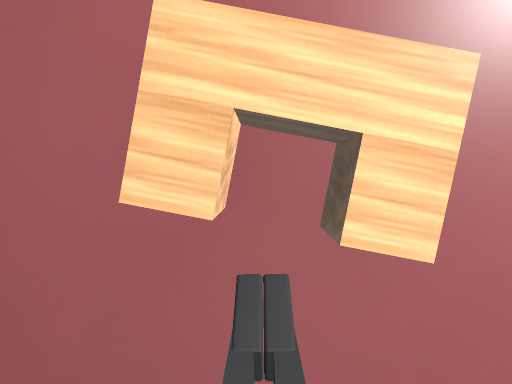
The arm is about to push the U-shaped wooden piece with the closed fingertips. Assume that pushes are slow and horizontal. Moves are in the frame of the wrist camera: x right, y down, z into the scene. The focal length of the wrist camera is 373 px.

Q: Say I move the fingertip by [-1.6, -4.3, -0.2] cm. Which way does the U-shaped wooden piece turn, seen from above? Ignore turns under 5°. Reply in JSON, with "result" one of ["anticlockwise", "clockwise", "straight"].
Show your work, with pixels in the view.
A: The push goes from [262, 288] to [207, 141].
In the view, it goes mostly up.
The center of mass is at [293, 124].
The push's line passes left of the center of mass.
Pushing up, left of the center of mass, turns it clockwise.
Answer: {"result": "clockwise"}
